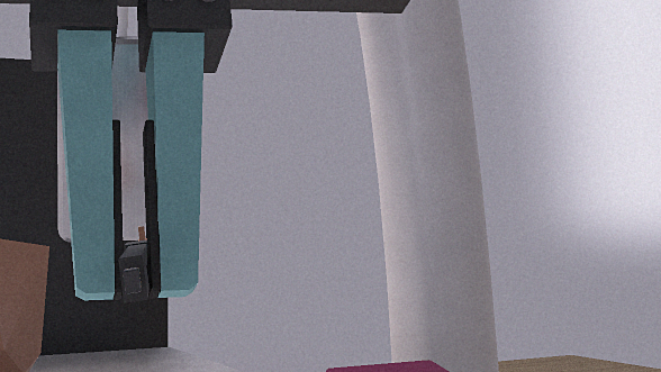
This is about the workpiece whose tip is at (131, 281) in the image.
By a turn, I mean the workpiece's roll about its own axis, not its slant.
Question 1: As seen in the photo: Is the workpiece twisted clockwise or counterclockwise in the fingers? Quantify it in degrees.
counterclockwise, 7°
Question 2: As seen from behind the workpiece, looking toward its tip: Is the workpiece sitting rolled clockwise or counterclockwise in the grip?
clockwise
